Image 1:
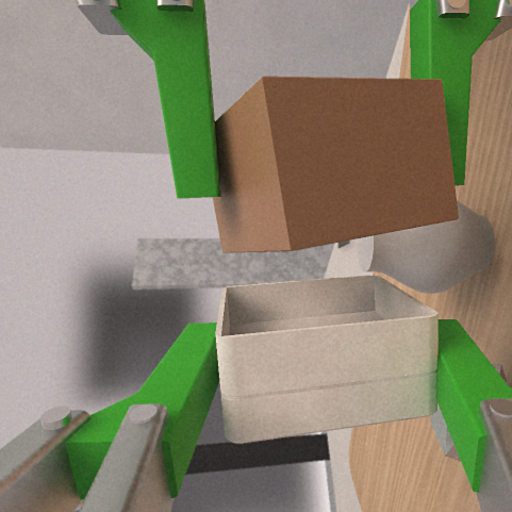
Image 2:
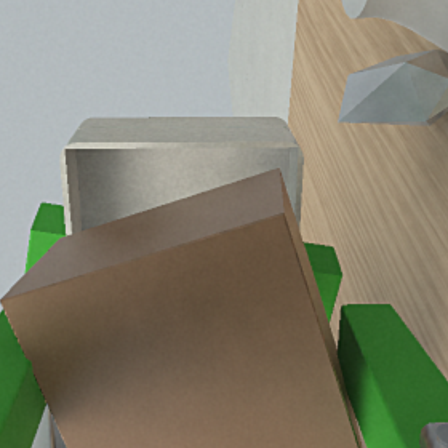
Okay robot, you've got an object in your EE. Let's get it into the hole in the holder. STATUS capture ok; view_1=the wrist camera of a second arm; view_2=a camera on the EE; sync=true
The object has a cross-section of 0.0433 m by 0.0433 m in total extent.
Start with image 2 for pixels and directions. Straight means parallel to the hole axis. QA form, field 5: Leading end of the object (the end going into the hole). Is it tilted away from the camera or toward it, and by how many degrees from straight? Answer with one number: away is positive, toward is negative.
5°

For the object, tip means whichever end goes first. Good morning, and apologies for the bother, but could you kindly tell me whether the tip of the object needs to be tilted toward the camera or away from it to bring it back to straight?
Toward

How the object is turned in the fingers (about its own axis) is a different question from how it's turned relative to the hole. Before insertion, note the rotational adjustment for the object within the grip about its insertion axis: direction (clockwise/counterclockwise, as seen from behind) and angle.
Clockwise, 19°

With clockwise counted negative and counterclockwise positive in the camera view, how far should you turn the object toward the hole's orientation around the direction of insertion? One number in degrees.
-19°

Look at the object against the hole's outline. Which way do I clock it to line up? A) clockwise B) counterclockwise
A

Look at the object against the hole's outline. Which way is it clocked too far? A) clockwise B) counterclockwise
B

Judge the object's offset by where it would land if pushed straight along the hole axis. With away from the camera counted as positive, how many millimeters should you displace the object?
-3.7 mm

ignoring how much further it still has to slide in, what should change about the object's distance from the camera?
make it closer

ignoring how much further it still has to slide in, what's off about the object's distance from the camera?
it's too far

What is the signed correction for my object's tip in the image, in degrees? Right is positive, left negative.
-6°

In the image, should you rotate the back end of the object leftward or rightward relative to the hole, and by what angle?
Rightward, 6°

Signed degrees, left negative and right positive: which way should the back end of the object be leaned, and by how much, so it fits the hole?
+6°

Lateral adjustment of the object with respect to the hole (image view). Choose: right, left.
Left

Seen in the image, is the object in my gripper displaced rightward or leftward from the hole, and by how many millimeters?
Rightward, 4.4 mm
